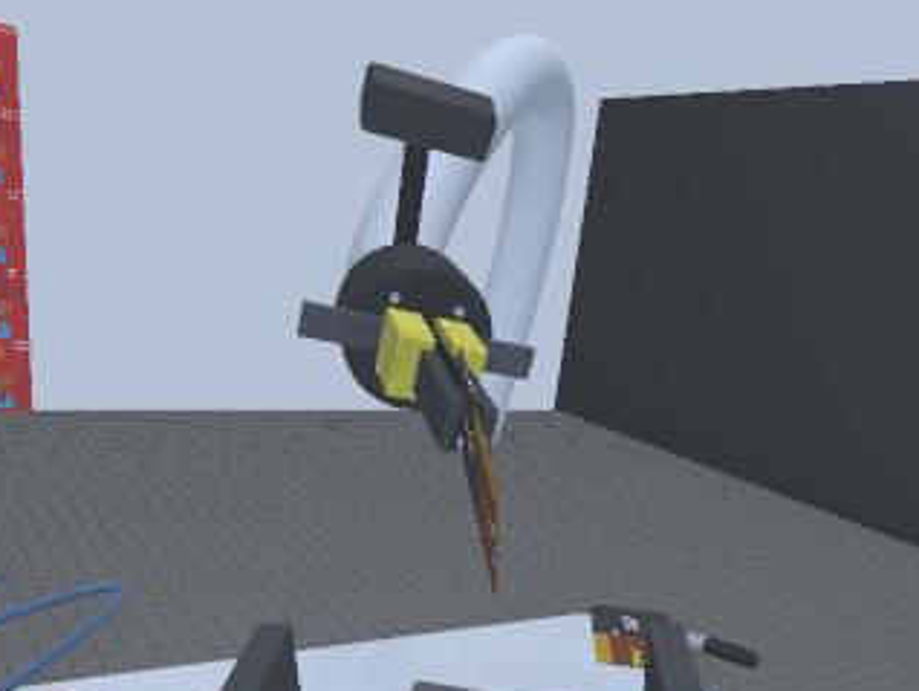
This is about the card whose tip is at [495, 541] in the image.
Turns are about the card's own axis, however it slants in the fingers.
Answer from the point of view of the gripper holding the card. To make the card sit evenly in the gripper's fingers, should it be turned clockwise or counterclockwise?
counterclockwise

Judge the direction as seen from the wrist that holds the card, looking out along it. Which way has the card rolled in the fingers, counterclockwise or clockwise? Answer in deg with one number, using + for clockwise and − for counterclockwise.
+18

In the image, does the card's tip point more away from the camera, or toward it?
toward
